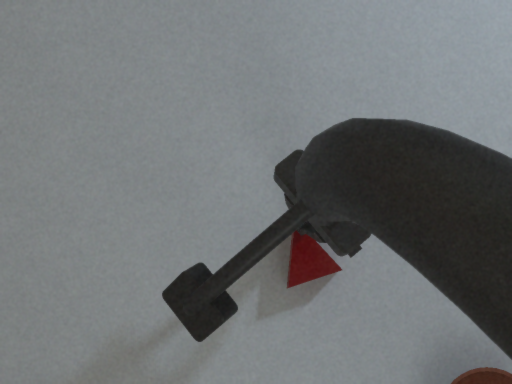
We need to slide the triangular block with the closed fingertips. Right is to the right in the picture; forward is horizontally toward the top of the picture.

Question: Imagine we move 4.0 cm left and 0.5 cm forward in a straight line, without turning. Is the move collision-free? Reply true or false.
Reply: true
